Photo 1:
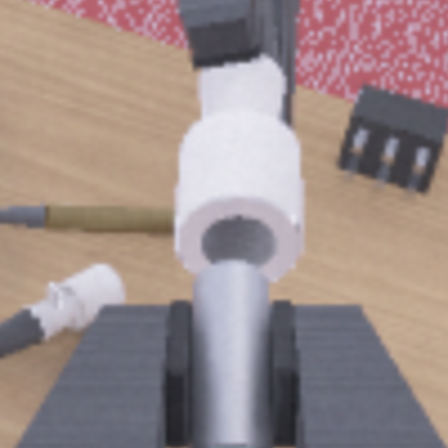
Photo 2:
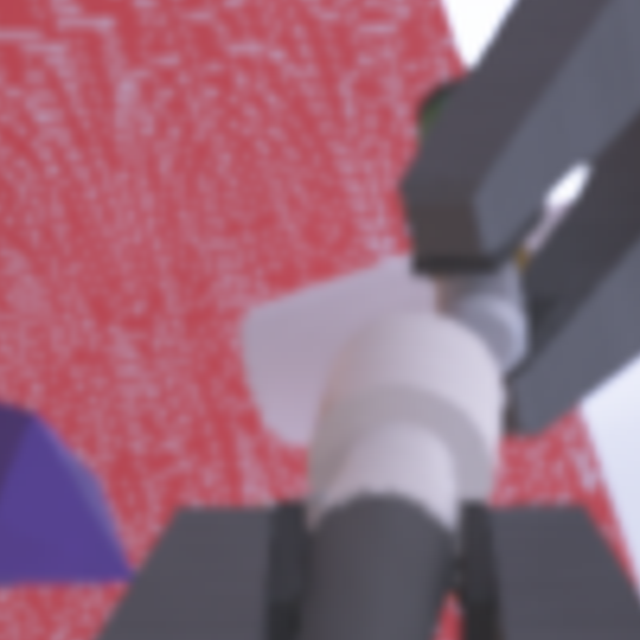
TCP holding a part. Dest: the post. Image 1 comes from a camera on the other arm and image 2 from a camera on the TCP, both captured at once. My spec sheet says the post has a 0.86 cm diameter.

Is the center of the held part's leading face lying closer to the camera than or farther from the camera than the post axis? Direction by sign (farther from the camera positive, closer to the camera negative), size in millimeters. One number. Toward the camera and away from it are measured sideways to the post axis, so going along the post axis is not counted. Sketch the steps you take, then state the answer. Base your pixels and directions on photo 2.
Photo 2: leading end at [414, 391], post at [481, 342]
Photo 1: leading end at [238, 244], post at [231, 278]
Let g be the gap along the axis, d the offset away from photo 2's camera, and s the offset to the right in photo 2
s ≈ -6.4 mm
In photo 2 it looks 3.9 mm out along the axis: 0.37 g + 0.93 d + 0.04 s = 3.9
In photo 1 it looks 4.2 mm out along the axis: 0.75 g - 0.1 d + 0.65 s = 4.2
Solving: g = 11.2 mm, d = 0.0 mm
So: 0.0
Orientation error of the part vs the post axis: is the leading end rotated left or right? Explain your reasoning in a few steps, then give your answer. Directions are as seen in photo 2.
Leading end at [414, 391]
30 mm back along its center line: [384, 544]
If it were straight, that would be at [417, 545]
The difference has a component of 32.2 px left
At about 13.0 px/mm, that's 32.2 / 13.0 = 2.5 mm
Its rear end leans asin(2.5 / 30) = 5° that way, so its leading end points right
So: Right
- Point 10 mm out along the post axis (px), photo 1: [231, 214]
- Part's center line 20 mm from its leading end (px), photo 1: [240, 141]
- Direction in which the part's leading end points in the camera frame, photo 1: [0.00, 0.65, -0.76]
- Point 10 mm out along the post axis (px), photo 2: [485, 382]
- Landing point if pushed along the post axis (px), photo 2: [414, 346]
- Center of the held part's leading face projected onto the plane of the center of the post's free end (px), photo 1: [239, 315]
